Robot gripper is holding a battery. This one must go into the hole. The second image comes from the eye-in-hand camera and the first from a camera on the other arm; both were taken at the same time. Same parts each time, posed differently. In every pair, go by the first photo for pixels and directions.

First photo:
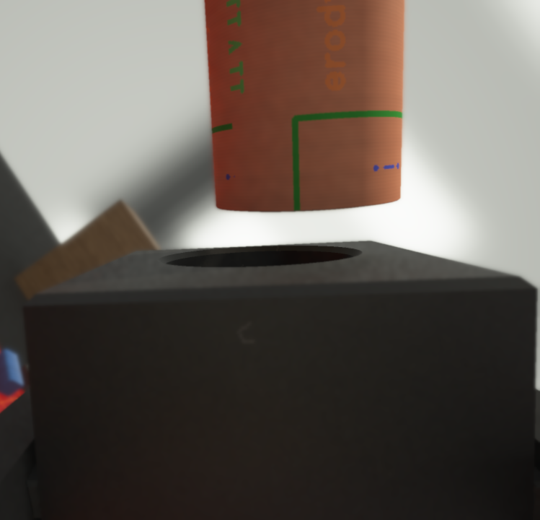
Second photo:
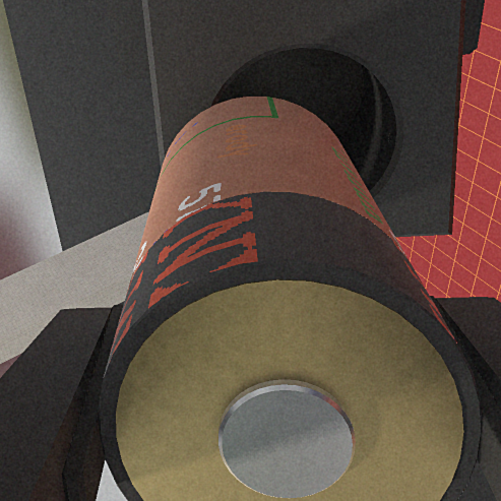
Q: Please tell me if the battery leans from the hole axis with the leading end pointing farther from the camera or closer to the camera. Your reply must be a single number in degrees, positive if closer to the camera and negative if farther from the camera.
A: -5

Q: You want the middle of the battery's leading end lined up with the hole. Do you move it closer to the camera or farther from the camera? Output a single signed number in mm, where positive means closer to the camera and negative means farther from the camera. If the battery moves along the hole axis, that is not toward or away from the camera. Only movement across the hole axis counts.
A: 6
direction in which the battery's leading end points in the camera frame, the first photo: [0.07, 0.98, 0.19]

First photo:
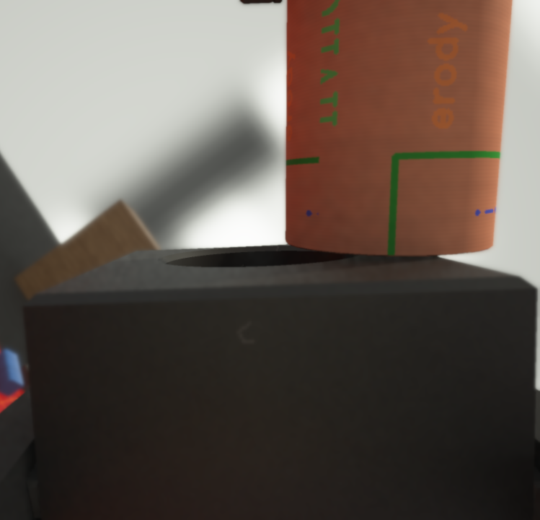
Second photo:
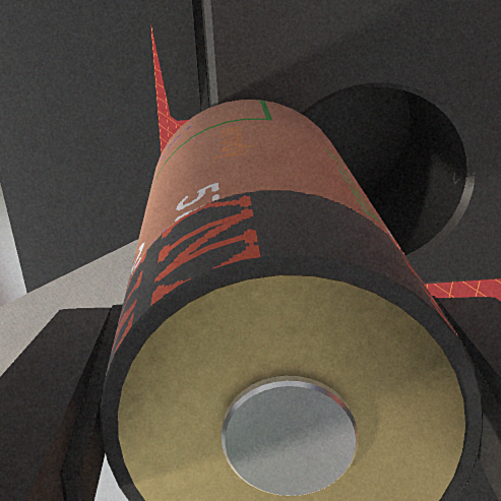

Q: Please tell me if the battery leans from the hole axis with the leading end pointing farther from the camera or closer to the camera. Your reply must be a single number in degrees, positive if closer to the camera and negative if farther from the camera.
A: -3
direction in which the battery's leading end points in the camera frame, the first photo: [0.02, 0.99, 0.16]

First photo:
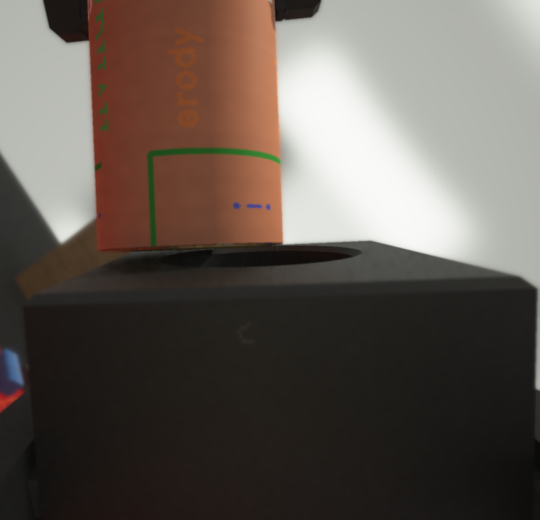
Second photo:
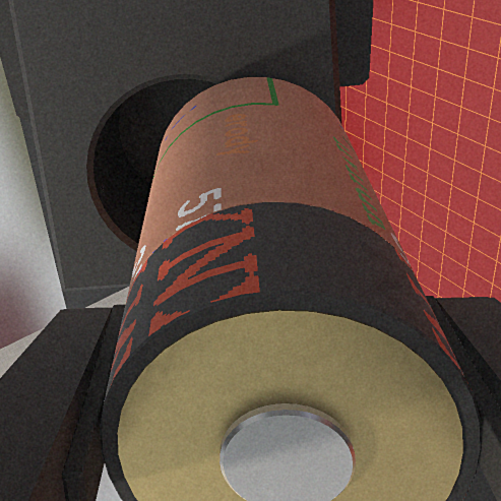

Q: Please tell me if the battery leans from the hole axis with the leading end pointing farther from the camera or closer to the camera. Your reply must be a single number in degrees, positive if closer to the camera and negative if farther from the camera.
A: 5

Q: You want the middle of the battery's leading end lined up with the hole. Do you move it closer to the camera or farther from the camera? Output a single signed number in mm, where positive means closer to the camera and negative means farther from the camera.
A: 0
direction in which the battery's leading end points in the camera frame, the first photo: [0.04, 1.00, 0.01]

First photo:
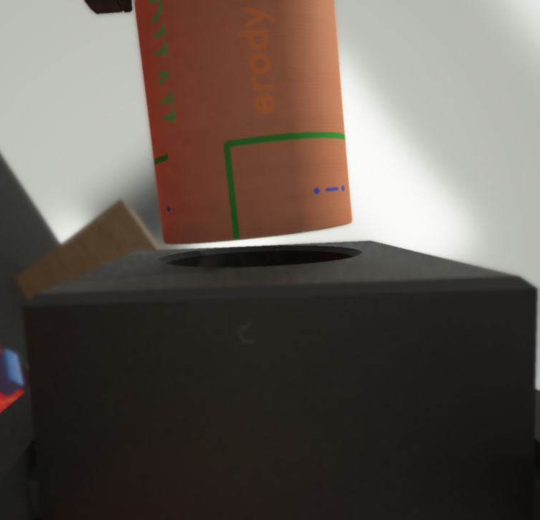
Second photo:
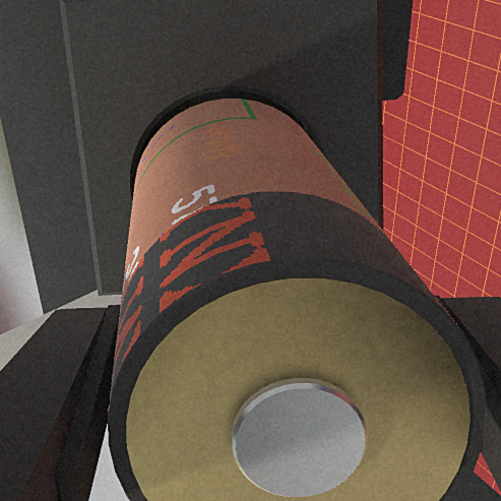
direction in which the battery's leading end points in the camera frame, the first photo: [0.12, 0.99, 0.10]
